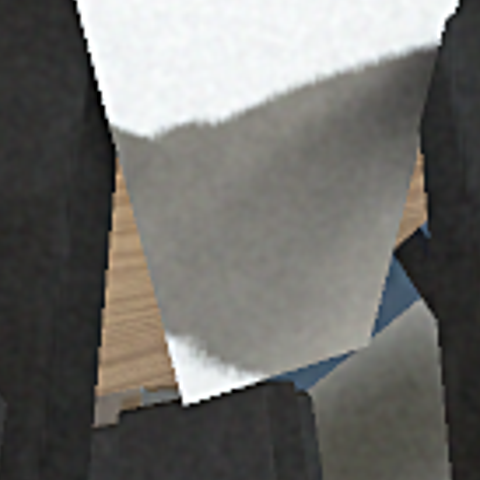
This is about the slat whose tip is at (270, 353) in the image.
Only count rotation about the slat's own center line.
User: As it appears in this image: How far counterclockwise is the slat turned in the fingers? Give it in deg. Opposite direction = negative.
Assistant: 17
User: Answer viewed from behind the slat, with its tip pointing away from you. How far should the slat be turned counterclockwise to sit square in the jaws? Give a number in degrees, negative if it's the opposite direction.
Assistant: -17
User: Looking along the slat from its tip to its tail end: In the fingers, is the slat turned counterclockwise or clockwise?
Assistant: clockwise
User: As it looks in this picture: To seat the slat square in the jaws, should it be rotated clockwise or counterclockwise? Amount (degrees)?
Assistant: clockwise, 17°
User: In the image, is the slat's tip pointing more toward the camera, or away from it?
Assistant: away
